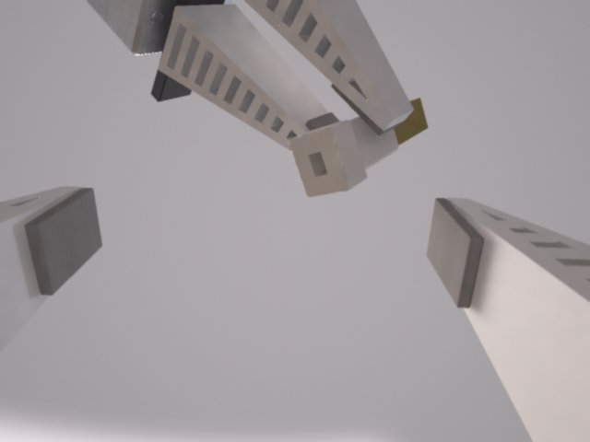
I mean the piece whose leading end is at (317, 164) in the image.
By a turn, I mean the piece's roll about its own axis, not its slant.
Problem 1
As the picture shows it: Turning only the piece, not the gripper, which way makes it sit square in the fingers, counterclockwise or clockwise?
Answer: counterclockwise
